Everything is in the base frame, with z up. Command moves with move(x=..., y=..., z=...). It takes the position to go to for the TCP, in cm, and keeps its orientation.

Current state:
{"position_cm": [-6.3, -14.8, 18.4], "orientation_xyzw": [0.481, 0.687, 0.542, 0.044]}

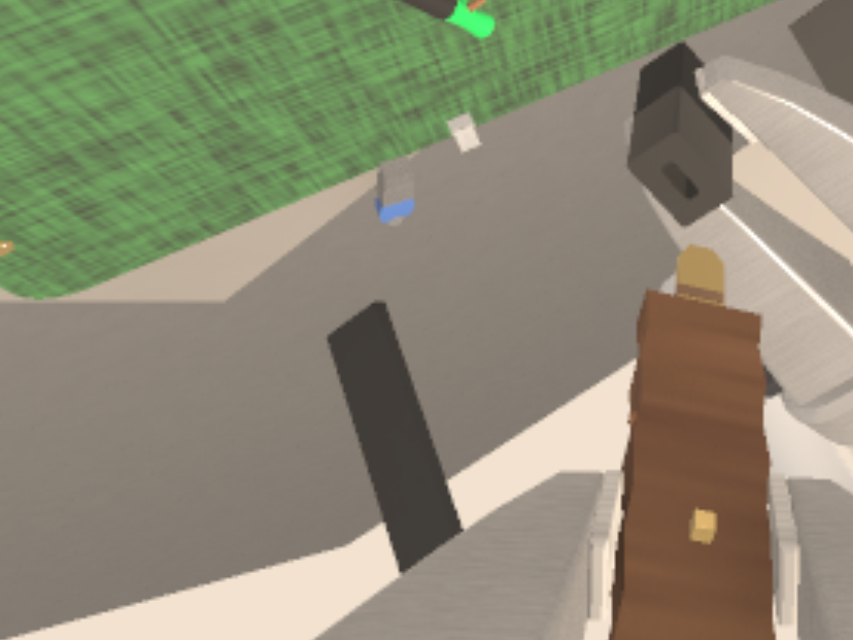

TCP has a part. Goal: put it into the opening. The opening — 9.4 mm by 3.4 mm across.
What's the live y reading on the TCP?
-14.8 cm

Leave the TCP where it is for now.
move(x=-6.3, y=-14.8, z=18.4)
